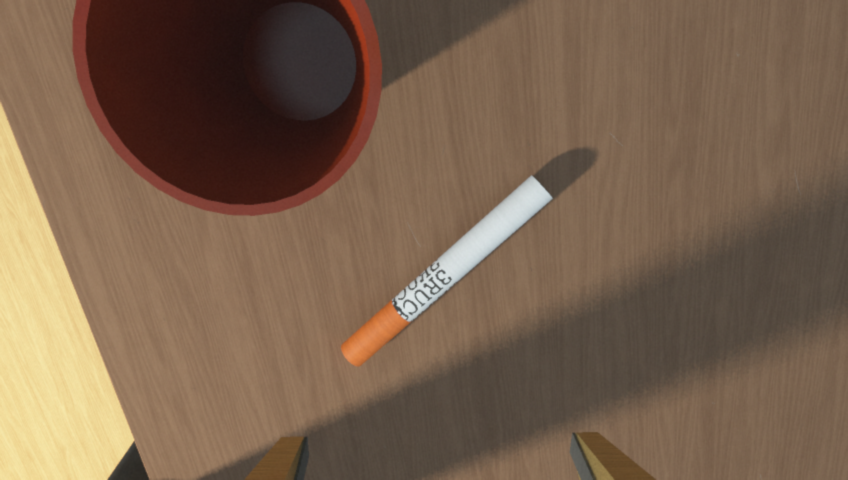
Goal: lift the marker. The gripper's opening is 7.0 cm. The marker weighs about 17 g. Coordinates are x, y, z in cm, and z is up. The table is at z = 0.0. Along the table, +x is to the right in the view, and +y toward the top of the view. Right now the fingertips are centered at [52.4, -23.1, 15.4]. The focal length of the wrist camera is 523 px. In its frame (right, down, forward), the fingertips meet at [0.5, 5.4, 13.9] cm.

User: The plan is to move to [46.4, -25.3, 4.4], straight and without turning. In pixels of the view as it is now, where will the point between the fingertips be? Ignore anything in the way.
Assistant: [298, 322]

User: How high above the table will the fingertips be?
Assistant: 4.4 cm

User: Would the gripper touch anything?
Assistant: No
